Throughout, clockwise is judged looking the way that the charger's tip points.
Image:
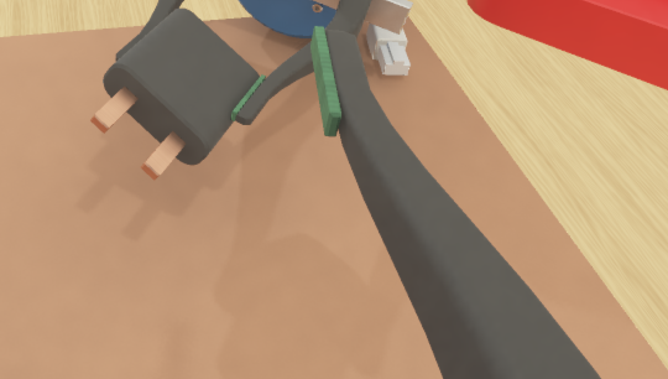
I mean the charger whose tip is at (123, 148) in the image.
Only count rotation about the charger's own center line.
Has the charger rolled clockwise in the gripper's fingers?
No
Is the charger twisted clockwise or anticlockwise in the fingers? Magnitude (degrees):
Anticlockwise, 24°
